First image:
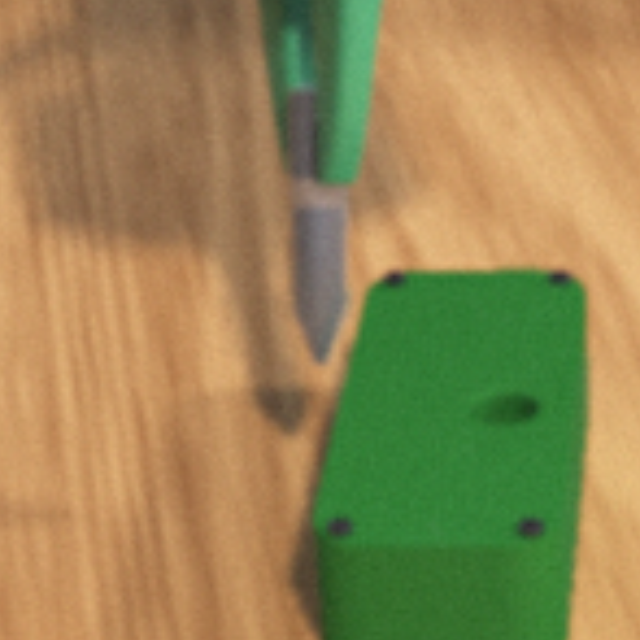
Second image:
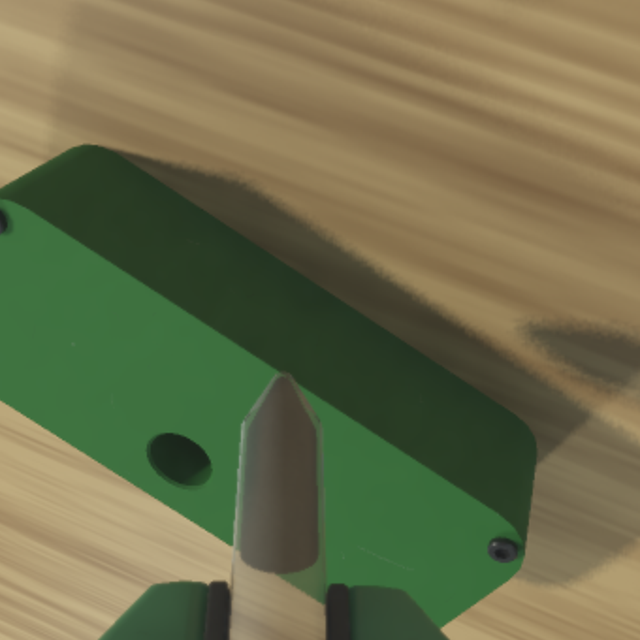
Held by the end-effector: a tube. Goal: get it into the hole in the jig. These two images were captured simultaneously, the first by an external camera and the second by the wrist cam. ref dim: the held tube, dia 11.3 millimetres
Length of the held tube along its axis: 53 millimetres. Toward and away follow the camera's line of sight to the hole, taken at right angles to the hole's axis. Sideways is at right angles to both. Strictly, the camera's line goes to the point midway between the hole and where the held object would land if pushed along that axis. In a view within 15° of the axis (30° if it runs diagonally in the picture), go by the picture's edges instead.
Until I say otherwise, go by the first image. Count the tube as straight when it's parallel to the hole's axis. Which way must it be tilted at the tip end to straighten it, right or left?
right
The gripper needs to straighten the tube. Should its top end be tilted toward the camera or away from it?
toward
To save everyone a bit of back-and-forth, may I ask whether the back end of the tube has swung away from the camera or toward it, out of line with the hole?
Away
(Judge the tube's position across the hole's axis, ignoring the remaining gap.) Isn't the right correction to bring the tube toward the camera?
Yes
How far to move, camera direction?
11.5 mm toward the camera.
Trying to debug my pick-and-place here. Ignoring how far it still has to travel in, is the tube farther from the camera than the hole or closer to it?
Farther
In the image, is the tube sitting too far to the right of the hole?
No
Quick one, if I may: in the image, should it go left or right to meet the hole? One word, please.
right
